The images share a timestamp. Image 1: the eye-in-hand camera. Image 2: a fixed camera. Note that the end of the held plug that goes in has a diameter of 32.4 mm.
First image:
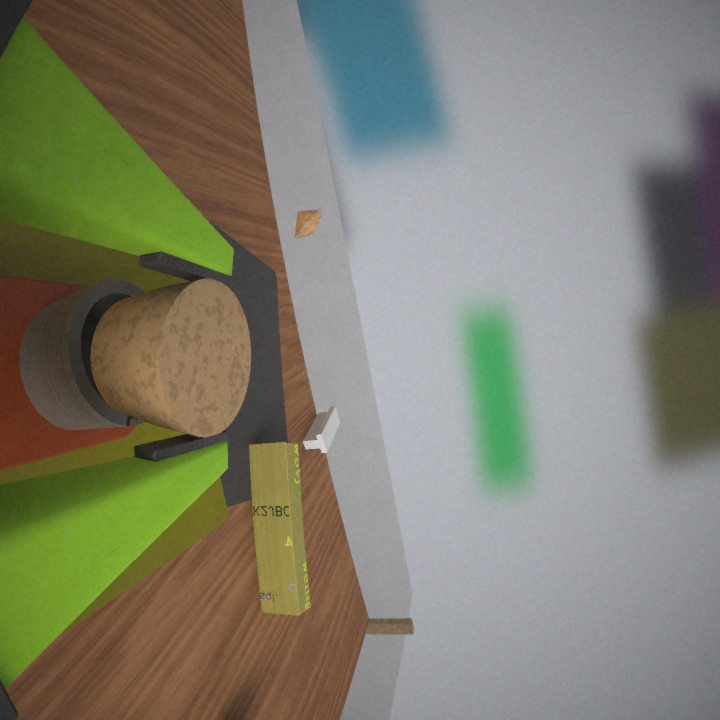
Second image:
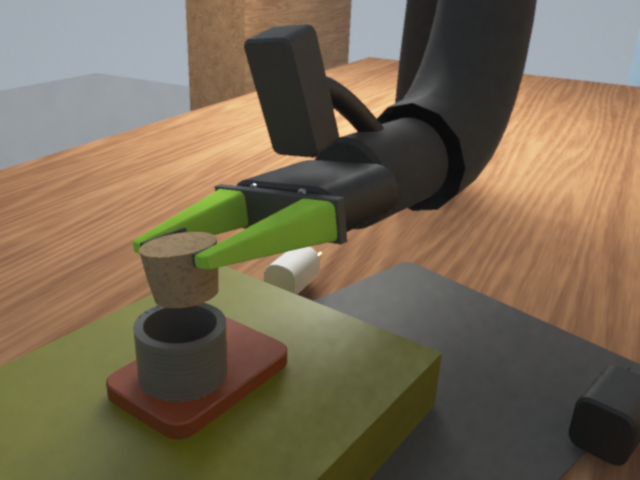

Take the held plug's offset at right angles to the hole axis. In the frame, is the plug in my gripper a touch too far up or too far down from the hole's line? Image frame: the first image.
down

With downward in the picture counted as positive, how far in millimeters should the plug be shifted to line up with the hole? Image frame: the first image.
-1.8 mm

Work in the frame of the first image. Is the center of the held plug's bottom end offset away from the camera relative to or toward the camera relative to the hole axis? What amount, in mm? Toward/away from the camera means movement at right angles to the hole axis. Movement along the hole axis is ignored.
7.5 mm toward

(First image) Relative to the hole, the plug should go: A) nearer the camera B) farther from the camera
B

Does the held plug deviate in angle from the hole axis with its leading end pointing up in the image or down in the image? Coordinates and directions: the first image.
Up

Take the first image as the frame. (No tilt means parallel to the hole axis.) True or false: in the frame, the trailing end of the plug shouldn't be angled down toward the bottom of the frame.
True

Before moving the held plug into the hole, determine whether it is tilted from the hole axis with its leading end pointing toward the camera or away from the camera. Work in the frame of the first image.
Away

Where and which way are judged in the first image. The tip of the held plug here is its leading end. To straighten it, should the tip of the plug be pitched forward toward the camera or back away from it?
The tip should be pitched forward toward the camera.
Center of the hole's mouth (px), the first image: [126, 351]
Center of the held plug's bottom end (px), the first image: [134, 356]
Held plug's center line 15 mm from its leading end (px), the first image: [178, 357]
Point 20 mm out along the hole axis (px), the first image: [178, 338]
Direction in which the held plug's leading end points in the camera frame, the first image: [-0.97, -0.02, 0.25]
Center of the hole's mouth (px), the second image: [180, 323]
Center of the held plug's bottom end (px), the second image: [186, 294]
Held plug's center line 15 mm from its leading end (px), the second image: [181, 264]
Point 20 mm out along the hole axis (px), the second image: [178, 284]
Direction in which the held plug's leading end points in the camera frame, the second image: [0.09, 0.95, 0.31]
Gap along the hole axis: 10.6 mm
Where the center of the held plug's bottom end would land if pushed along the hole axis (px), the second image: [187, 314]
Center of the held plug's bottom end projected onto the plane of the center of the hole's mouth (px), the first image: [108, 362]

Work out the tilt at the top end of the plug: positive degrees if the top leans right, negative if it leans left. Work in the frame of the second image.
-6°

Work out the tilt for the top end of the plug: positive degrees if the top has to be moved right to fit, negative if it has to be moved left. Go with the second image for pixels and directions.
+6°

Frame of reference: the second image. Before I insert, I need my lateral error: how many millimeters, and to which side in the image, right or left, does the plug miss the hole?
3.6 mm, right

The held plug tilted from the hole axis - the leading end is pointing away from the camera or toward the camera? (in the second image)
Toward

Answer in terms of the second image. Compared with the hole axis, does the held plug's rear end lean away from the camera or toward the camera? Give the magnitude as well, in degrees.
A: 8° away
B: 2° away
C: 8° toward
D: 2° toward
A
